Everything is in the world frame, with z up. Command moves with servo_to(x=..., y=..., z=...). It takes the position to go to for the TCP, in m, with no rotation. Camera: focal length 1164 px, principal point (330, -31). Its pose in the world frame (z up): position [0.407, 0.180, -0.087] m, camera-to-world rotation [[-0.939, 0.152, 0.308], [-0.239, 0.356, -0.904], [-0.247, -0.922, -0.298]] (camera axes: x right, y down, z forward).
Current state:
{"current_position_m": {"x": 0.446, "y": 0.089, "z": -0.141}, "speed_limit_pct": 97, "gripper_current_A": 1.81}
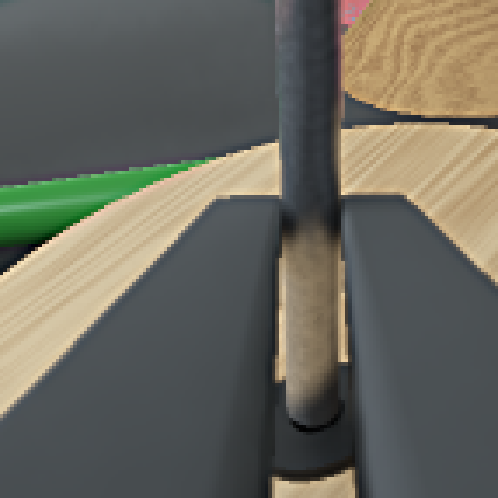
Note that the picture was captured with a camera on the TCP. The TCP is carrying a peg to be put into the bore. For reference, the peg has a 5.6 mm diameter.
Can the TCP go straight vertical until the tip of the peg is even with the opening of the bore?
servo_to(x=0.446, y=0.089, z=-0.143)
